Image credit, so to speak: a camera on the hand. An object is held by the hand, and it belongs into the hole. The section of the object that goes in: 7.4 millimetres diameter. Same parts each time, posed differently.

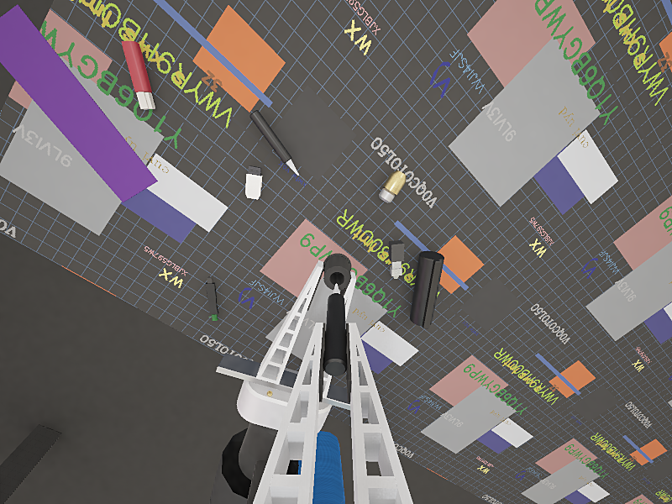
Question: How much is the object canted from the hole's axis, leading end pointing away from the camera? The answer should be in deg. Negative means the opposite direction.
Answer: -4
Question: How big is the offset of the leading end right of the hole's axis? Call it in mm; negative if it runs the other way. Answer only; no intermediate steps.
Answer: 0
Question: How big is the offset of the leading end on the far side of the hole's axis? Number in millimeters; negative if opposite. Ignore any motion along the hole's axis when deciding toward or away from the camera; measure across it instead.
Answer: +4
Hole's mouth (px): [337, 278]

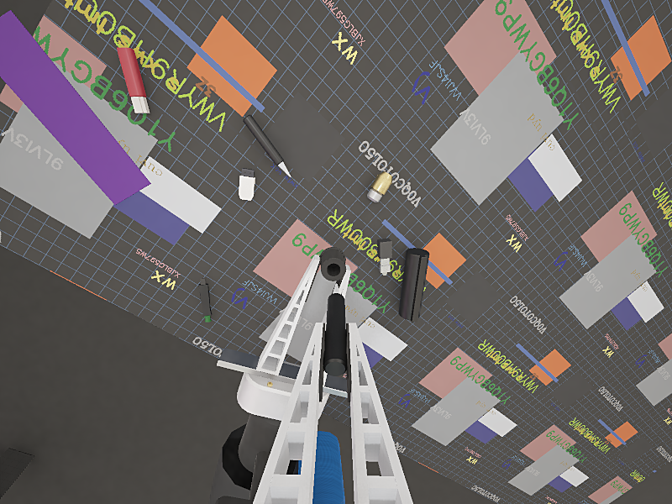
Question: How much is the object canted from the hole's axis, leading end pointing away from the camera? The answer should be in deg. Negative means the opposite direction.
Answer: -5
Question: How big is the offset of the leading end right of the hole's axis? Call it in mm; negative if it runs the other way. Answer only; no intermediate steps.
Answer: +1
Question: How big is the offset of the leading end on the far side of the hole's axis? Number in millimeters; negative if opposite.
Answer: +4
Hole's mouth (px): [333, 269]

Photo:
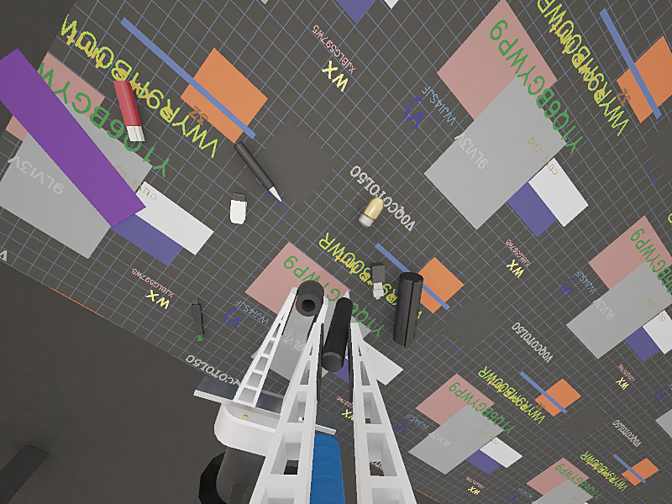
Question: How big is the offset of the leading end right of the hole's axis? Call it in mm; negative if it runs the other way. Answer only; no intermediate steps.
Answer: +30
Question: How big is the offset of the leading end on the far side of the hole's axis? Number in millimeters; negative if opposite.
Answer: -17
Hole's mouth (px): [308, 305]
